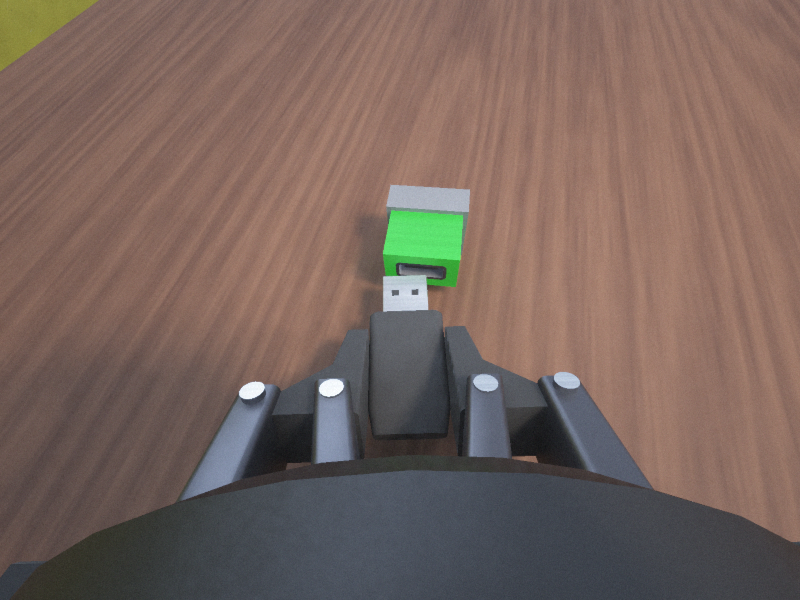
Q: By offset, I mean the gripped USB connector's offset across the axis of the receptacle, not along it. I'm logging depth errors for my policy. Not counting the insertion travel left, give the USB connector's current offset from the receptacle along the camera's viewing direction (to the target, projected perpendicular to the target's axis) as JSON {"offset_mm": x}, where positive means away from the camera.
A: {"offset_mm": 1}

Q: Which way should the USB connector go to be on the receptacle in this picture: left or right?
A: right

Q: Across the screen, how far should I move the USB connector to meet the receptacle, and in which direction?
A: 4 mm to the right

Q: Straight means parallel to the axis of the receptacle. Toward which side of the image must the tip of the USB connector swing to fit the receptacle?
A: Right

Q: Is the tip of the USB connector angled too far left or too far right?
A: Too far left
